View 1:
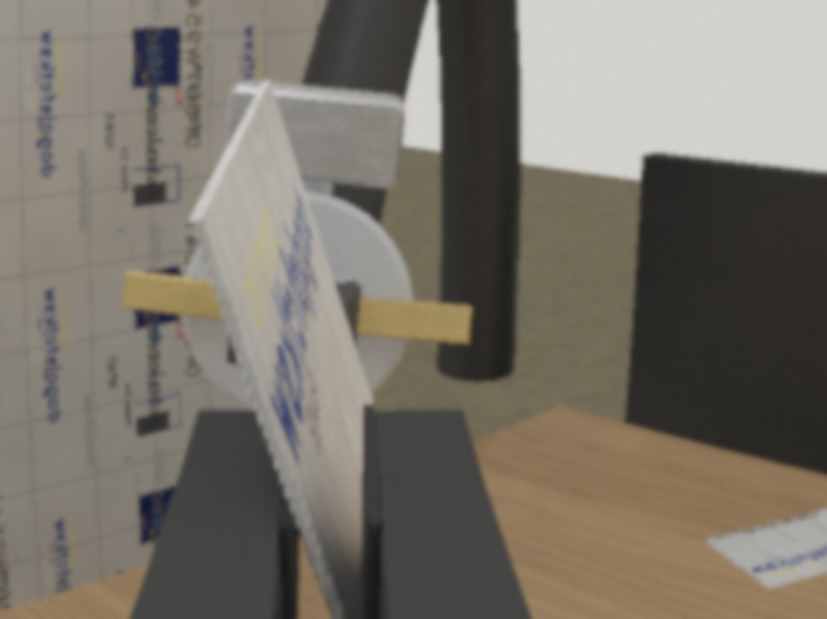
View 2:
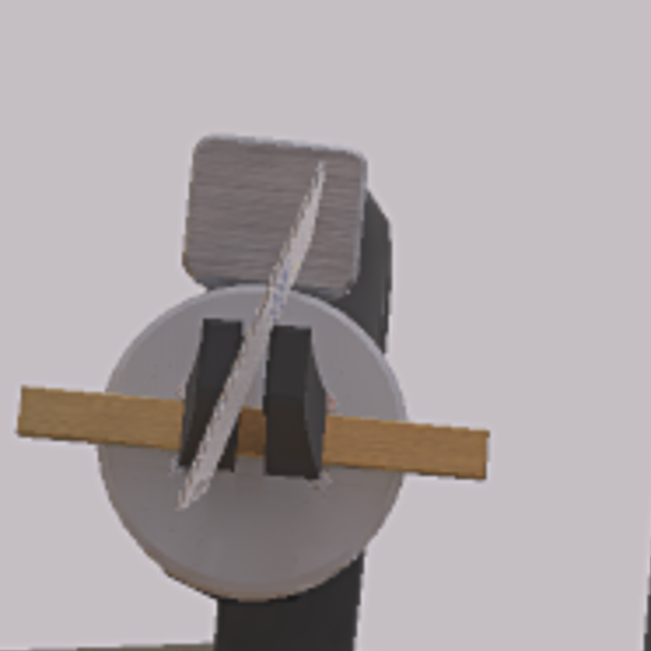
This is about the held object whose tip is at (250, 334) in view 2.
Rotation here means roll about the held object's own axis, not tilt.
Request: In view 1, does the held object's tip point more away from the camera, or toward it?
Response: away
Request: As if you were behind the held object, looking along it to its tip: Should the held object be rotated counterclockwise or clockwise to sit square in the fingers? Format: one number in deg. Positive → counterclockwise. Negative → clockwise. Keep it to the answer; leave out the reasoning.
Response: -17
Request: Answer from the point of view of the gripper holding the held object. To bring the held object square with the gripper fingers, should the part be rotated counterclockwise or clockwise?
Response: clockwise
